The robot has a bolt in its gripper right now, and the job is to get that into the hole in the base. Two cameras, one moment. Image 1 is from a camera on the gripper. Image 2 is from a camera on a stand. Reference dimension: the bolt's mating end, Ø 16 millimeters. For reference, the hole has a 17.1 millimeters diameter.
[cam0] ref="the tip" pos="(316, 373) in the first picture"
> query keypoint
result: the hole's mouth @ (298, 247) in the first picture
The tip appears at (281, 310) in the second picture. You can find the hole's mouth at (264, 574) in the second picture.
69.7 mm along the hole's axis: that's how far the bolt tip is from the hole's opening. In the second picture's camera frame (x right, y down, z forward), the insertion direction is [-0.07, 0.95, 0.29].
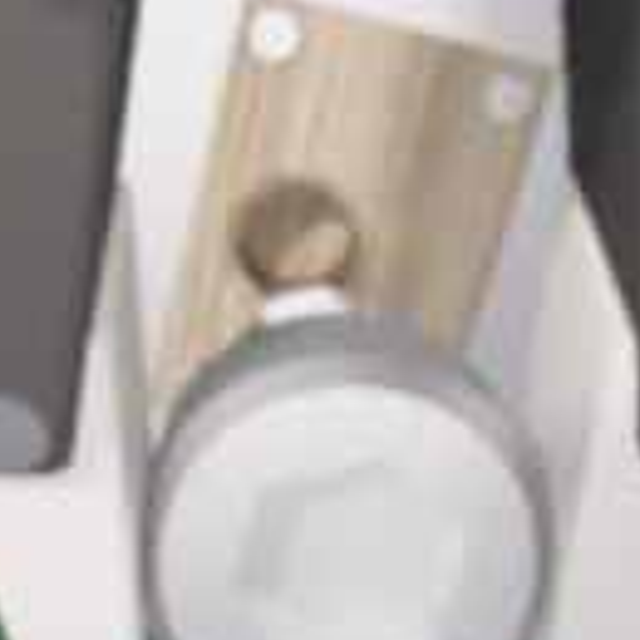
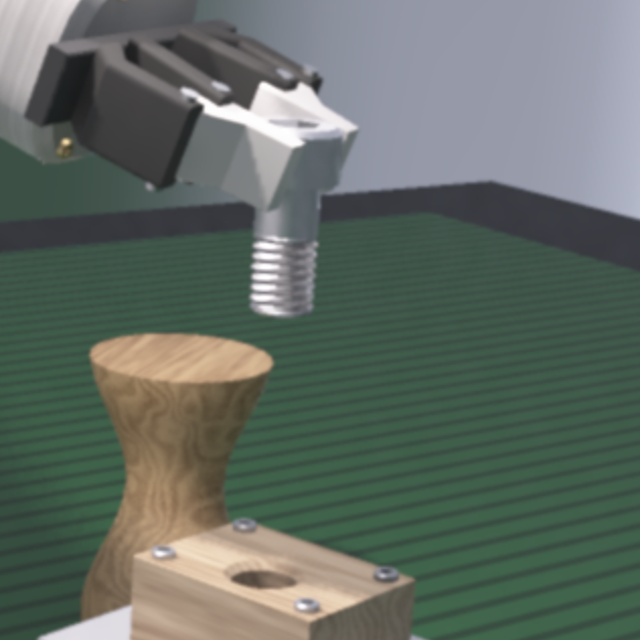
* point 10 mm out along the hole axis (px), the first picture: (300, 260)
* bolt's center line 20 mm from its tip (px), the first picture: (326, 438)
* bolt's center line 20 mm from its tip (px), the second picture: (286, 230)
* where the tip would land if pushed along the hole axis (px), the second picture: (264, 574)
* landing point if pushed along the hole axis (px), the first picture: (298, 247)
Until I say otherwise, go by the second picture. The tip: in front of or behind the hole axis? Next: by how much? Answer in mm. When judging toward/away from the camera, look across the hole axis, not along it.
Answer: 0.0 mm
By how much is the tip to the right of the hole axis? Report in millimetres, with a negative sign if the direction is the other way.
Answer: 0.0
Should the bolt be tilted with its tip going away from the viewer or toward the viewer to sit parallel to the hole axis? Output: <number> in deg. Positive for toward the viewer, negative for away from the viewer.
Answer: 0
